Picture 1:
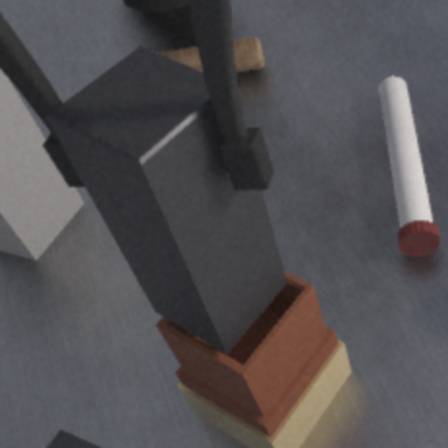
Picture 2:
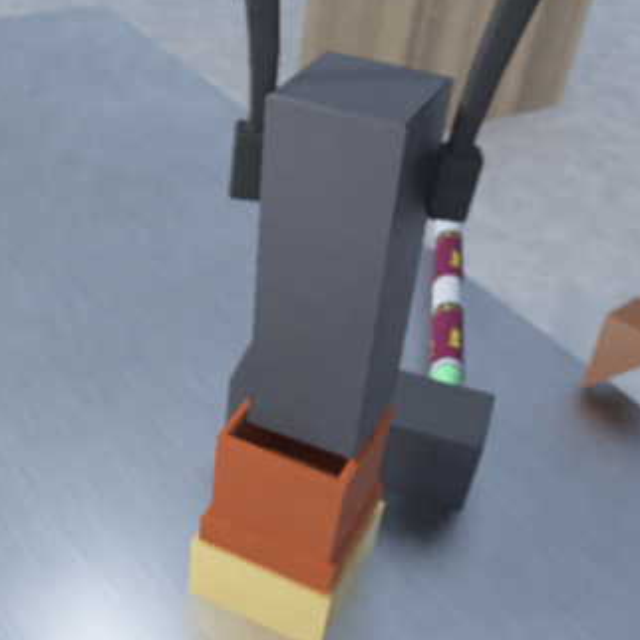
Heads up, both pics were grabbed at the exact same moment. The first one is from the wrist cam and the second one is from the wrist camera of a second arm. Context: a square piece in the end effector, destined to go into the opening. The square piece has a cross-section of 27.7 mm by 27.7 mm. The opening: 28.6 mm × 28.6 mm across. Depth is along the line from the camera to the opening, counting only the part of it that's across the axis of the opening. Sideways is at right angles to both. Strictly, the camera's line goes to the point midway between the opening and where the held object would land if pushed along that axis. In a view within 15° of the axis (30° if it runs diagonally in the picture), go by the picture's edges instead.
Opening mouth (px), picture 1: (235, 304)
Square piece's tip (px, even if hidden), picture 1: (222, 298)
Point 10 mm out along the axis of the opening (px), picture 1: (227, 286)
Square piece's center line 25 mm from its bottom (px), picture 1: (202, 249)
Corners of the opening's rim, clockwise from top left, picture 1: (230, 253), (301, 288), (241, 363), (167, 321)
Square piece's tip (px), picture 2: (322, 410)
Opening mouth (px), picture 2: (308, 420)
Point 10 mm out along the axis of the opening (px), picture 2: (313, 390)
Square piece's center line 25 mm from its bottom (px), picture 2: (332, 326)
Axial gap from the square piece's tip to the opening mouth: 3.7 mm
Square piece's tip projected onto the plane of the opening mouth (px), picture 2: (320, 421)
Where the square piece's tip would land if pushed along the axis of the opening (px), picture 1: (225, 304)
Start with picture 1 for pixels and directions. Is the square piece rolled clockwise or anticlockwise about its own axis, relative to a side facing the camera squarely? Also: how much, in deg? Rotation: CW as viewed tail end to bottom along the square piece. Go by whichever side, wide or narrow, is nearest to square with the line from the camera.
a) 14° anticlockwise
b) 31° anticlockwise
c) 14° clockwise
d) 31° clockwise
b
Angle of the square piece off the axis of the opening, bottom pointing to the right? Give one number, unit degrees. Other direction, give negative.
-1
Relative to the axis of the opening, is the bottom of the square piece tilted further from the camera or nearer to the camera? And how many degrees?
2° further
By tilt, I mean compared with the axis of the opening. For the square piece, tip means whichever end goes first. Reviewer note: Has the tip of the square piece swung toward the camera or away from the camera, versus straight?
The tip has swung 2° away from the camera.
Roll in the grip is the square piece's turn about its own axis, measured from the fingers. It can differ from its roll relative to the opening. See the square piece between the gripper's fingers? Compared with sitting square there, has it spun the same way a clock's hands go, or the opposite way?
It has spun the same way as a clock's hands, by 26°.
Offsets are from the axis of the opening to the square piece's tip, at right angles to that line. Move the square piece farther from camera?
No
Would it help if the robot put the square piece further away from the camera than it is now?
No
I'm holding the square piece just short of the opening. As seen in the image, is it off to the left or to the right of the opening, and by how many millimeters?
To the left, 2.6 mm
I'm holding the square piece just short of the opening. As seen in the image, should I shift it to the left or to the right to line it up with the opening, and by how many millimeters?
To the right, 2.6 mm
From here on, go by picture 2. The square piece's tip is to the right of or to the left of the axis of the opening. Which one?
Right
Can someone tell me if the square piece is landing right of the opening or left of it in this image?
It's landing right of it.
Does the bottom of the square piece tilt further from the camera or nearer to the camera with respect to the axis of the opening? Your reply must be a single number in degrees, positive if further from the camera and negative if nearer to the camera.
-1
